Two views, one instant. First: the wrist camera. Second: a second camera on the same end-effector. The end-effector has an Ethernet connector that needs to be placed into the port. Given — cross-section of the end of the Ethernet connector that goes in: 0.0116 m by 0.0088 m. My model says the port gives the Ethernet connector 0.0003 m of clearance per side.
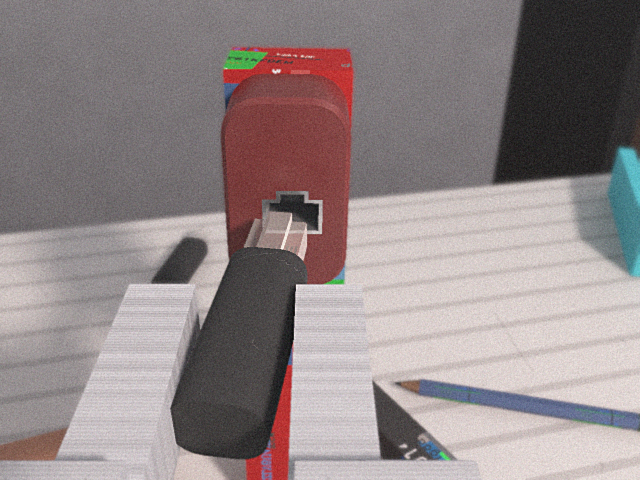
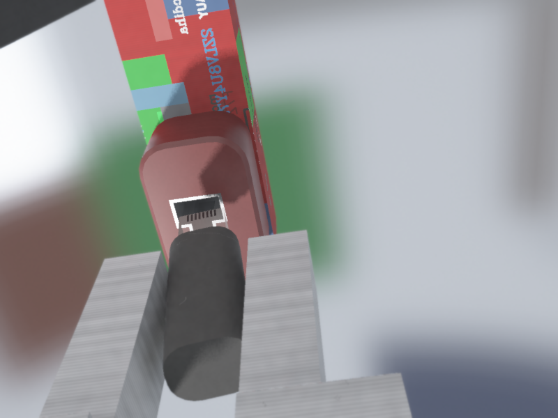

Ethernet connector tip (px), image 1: (281, 232)
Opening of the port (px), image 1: (292, 216)
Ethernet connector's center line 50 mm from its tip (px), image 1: (227, 399)
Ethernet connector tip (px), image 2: (204, 222)
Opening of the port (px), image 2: (198, 211)
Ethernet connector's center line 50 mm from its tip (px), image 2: (209, 346)
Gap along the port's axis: 7.0 mm
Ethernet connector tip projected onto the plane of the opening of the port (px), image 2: (206, 209)
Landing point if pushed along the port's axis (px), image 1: (282, 217)
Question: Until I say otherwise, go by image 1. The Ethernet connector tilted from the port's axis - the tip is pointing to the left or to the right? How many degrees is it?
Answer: Right, 7°
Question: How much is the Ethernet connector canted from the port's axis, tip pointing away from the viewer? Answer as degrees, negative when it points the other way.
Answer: -4
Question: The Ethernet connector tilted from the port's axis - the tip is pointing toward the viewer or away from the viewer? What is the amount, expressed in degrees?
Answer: Toward, 4°
